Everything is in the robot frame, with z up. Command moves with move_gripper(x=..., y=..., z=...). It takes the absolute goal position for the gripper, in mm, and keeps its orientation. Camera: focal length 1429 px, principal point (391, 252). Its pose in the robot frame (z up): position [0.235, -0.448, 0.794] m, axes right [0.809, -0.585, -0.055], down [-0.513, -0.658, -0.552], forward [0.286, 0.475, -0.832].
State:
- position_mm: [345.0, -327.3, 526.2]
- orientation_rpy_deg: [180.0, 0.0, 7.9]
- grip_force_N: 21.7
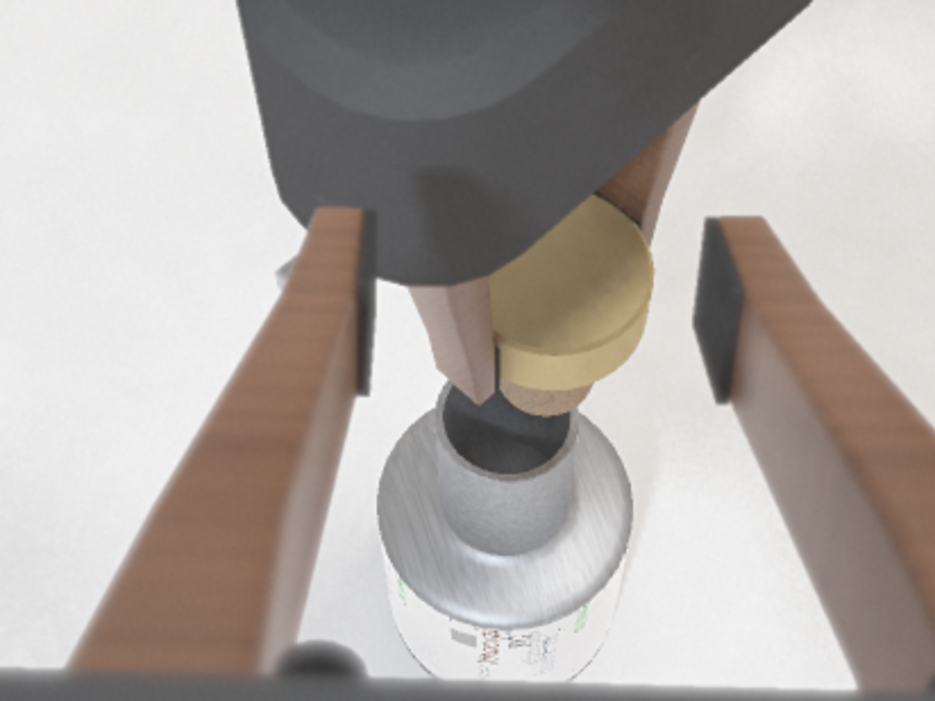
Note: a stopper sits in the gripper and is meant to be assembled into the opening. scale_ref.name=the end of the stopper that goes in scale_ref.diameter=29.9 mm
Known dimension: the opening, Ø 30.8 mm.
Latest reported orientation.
[180.0, 0.0, 7.9]

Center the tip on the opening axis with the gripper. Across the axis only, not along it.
move_gripper(x=335.5, y=-325.1, z=526.2)
